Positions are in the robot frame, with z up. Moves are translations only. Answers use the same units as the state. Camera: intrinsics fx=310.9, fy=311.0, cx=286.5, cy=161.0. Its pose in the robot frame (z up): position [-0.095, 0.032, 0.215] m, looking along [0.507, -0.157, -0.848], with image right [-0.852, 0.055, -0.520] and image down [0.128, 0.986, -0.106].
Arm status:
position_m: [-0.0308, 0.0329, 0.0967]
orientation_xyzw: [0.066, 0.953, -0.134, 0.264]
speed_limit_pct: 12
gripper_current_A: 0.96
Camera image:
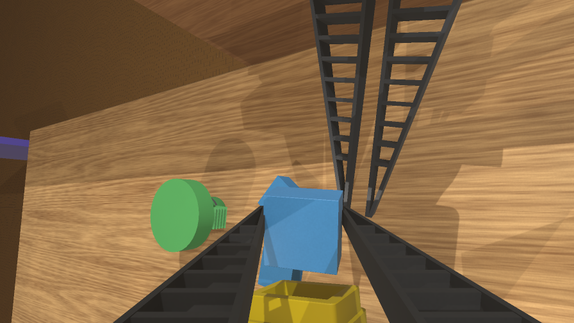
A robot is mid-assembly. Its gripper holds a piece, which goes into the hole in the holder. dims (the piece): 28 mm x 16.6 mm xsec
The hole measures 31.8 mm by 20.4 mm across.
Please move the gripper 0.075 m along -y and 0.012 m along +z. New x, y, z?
[-0.0308, -0.0421, 0.1087]
